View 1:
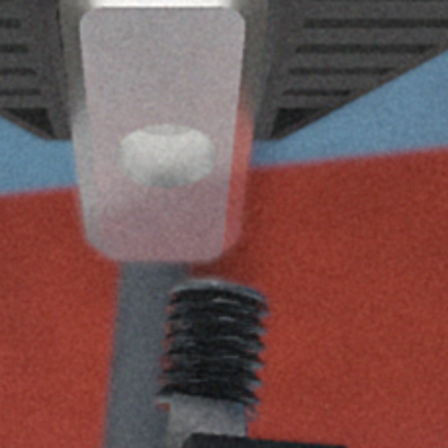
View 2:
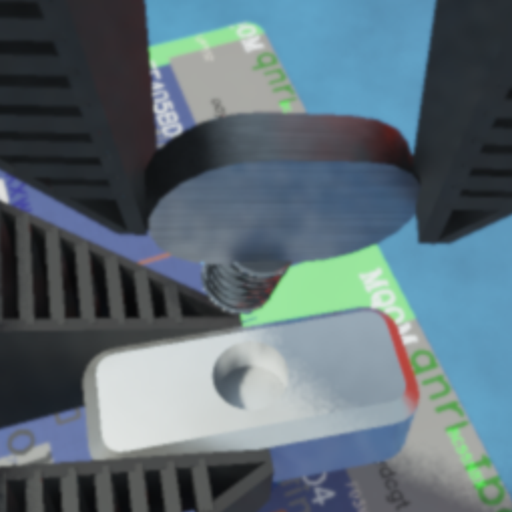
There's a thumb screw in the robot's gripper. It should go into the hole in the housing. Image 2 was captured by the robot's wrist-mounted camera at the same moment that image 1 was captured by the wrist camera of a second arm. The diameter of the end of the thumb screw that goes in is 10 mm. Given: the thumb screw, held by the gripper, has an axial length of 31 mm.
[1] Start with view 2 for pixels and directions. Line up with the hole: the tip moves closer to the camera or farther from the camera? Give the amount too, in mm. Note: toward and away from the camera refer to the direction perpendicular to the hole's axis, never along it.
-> 4.8 mm closer
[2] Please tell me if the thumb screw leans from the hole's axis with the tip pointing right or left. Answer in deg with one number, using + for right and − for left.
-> -15
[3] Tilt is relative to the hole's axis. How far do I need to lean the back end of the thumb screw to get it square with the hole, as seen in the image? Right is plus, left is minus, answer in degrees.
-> -15°
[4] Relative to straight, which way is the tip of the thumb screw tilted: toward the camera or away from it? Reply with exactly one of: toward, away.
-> away
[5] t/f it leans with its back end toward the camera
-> true
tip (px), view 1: (220, 294)
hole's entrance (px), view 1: (166, 157)
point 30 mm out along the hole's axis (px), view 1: (167, 435)
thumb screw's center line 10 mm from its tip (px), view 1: (207, 404)
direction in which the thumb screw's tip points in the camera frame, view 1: [0.14, -0.89, 0.42]
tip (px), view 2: (236, 280)
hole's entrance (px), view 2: (250, 374)
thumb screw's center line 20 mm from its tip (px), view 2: (281, 197)
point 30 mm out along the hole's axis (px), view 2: (247, 251)
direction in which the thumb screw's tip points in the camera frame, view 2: [-0.27, 0.48, 0.83]
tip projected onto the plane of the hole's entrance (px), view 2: (239, 345)
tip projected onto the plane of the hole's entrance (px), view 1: (213, 153)
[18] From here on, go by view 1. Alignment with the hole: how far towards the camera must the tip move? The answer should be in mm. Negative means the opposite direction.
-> -0.4
